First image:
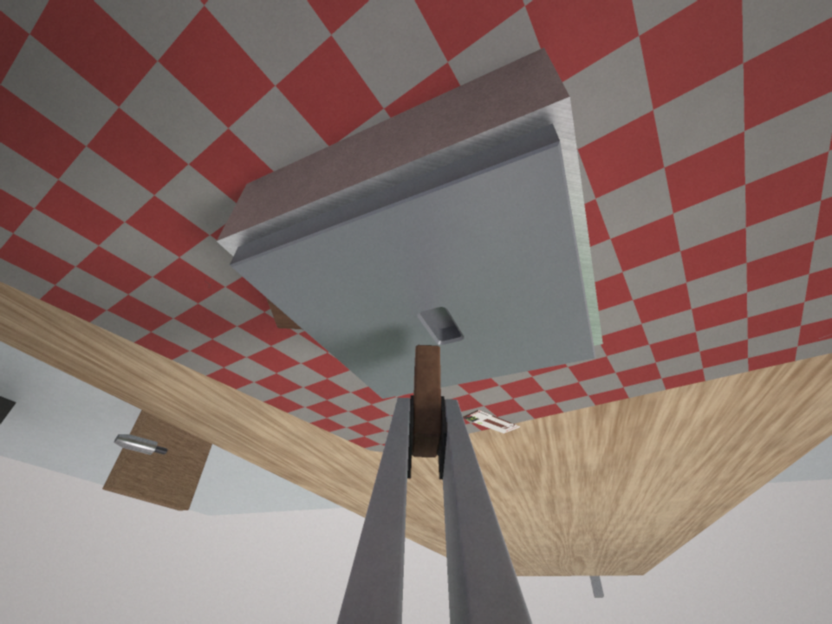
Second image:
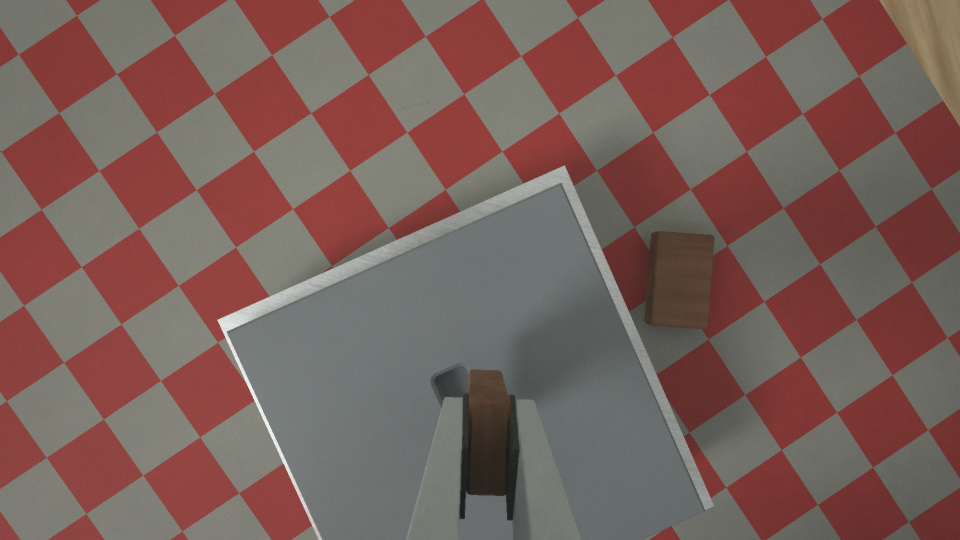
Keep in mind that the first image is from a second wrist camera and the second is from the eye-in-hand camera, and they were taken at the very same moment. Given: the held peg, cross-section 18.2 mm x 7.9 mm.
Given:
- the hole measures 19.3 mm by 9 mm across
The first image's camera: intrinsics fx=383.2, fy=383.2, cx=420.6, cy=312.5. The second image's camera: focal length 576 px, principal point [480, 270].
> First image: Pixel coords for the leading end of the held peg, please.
[426, 358]
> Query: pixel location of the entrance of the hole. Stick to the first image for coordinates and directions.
[441, 327]
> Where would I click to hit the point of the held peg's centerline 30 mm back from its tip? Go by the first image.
[425, 447]
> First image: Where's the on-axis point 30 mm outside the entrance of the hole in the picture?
[443, 406]
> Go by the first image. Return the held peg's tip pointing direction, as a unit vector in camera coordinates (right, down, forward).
[0.02, -0.78, 0.62]
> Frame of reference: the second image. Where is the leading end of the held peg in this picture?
[484, 407]
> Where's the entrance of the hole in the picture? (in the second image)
[463, 405]
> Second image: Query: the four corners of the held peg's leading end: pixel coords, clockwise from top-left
[471, 371], [499, 372], [496, 442], [469, 441]
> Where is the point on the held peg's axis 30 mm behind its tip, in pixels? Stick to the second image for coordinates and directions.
[488, 448]
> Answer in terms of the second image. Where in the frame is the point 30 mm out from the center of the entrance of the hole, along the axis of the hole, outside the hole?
[461, 442]
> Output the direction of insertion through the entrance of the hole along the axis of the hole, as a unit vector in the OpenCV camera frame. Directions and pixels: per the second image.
[-0.02, -0.02, 1.00]
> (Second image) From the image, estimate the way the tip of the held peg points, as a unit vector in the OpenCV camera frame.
[-0.02, -0.02, 1.00]
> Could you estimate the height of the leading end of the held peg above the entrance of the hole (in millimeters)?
11.6 mm
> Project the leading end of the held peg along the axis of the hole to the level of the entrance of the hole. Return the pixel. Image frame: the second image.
[483, 395]
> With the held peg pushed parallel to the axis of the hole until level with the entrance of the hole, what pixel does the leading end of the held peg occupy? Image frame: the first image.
[426, 331]
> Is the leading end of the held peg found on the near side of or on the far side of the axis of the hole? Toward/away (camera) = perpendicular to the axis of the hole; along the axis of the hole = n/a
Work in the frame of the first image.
Far side
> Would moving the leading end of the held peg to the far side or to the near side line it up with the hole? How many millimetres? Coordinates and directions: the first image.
Near side, 2.4 mm
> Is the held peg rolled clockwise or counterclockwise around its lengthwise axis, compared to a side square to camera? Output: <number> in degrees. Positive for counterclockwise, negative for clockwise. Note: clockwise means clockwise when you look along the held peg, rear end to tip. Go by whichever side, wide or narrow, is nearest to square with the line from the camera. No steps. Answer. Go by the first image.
-3
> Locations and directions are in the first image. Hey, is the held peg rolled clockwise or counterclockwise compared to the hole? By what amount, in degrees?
Clockwise, 26°
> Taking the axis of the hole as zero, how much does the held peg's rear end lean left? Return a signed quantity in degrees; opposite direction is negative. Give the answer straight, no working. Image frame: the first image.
0
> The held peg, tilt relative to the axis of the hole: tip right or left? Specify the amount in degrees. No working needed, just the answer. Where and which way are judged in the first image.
0°
